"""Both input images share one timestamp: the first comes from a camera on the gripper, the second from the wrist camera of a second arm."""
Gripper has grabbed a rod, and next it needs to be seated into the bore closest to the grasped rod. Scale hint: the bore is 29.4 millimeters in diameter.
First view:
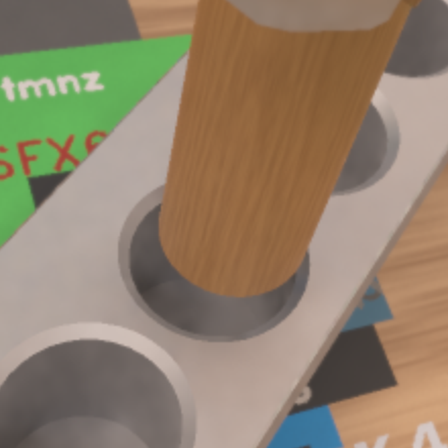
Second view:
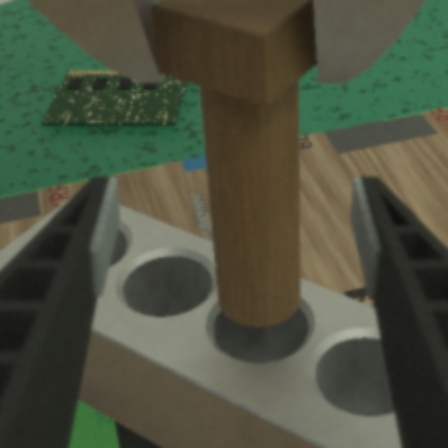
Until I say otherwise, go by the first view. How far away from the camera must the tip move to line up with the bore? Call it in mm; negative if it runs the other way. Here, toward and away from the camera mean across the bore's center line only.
-0.3
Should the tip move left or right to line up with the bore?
left
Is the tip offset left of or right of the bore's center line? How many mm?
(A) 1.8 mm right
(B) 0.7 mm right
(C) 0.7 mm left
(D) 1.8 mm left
A
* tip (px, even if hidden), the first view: (232, 235)
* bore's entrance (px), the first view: (216, 254)
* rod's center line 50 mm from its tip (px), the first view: (290, 44)
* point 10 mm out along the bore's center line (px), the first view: (224, 225)
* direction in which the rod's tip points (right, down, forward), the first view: [-0.26, 0.51, 0.82]
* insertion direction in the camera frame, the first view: [-0.26, 0.52, 0.81]
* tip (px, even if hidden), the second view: (259, 301)
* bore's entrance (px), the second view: (260, 322)
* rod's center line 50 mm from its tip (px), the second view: (252, 166)
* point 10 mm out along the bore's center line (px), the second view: (258, 298)
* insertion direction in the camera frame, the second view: [0.06, 0.81, 0.59]
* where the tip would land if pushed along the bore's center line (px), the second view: (260, 318)
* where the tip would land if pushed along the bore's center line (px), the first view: (226, 256)
